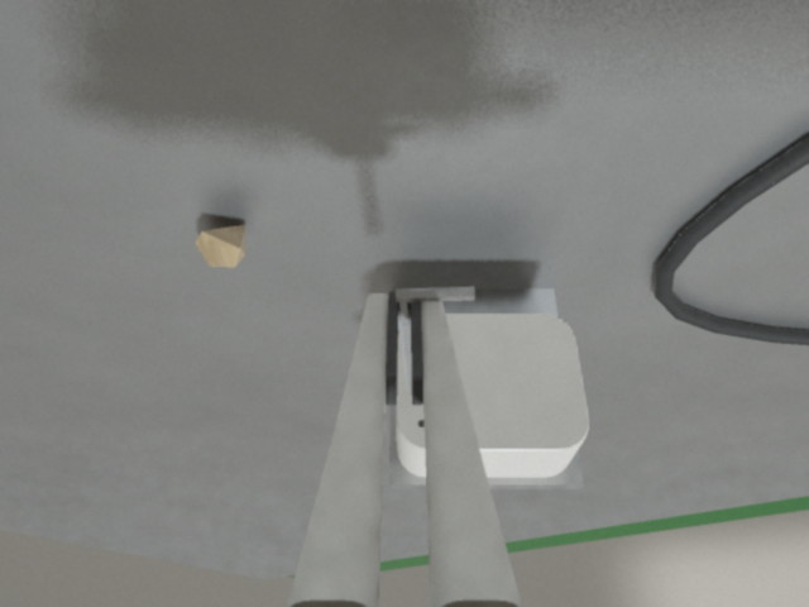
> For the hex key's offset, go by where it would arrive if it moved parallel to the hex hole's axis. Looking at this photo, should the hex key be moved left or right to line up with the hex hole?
It should be moved right.
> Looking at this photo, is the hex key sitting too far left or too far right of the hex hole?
It's sitting too far left.
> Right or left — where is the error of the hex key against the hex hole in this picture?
Left
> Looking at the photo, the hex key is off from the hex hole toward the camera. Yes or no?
No
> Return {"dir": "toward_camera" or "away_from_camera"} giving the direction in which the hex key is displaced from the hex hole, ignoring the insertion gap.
{"dir": "away_from_camera"}
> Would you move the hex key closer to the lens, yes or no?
Yes
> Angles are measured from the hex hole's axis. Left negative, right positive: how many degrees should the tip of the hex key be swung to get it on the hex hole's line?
-3°
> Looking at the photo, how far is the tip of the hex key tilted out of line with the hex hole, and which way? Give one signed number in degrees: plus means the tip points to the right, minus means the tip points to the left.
3°
